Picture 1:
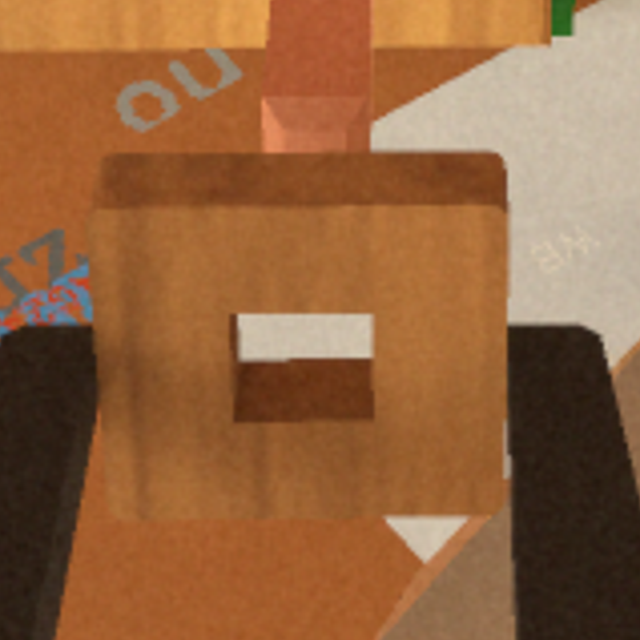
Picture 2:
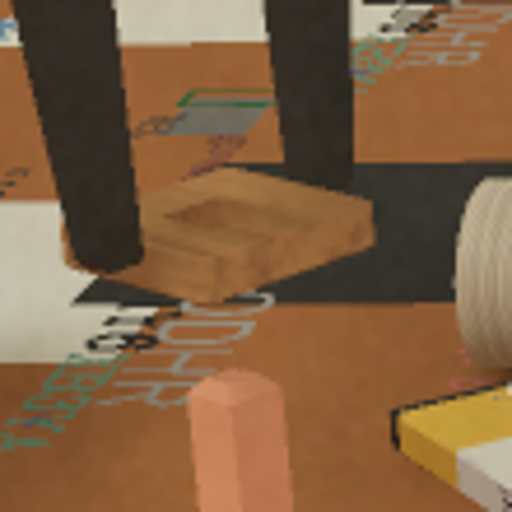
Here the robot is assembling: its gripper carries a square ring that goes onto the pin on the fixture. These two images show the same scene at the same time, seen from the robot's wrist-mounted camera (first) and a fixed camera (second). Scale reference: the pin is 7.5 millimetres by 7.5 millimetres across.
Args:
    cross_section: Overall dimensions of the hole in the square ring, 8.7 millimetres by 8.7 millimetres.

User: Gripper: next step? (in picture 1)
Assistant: It's lined up and straight, so push it straight on.
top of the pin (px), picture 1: (315, 155)
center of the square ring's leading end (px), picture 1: (305, 306)
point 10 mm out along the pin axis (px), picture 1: (309, 260)
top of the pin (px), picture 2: (232, 376)
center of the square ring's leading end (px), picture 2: (219, 255)
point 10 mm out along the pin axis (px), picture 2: (224, 290)
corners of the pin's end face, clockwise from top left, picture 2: (205, 377), (234, 367), (259, 374), (230, 385)
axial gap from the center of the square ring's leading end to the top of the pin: 14.1 mm
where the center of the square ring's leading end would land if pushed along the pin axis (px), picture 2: (232, 376)
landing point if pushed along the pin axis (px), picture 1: (314, 154)
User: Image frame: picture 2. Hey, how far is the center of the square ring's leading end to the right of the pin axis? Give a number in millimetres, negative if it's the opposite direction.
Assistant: -0.1
